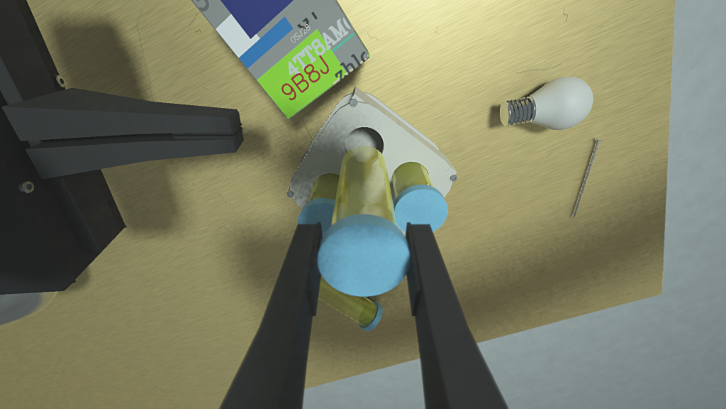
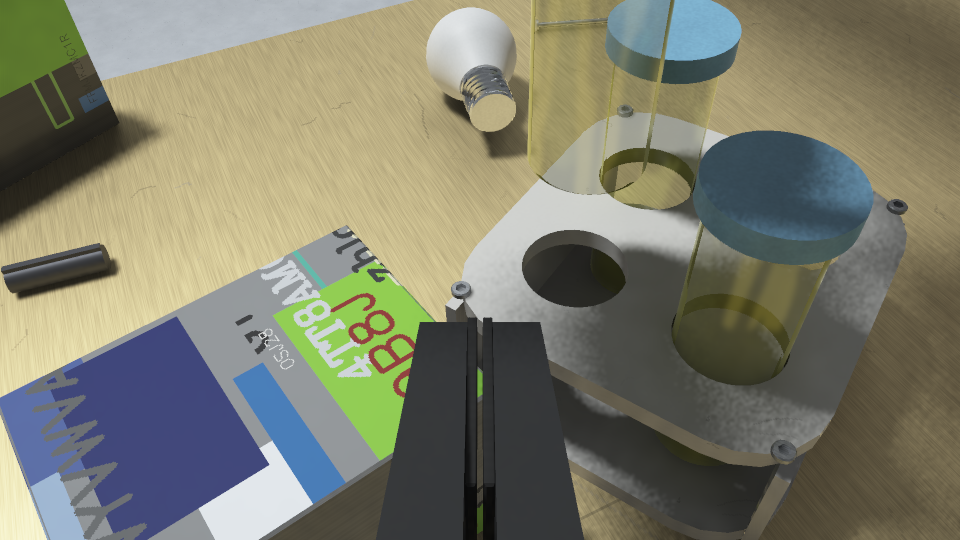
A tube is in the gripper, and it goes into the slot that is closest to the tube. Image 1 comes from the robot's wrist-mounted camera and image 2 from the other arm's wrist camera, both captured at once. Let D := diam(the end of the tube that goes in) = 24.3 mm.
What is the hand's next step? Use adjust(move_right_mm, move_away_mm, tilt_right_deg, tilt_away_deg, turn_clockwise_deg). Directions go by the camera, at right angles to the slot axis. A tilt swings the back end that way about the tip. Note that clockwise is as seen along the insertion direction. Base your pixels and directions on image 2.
adjust(-0.3, 0.1, 0, 0, 0)
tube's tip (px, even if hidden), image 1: x=363, y=166
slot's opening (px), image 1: x=364, y=146
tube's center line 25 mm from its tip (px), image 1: x=363, y=186
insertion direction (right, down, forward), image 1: [0.00, -0.49, 0.87]
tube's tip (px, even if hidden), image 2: x=586, y=159
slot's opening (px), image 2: x=574, y=266
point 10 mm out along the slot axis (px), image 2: x=577, y=236
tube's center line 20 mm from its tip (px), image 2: x=594, y=74
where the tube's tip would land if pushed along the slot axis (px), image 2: x=576, y=267
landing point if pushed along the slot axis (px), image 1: x=363, y=146
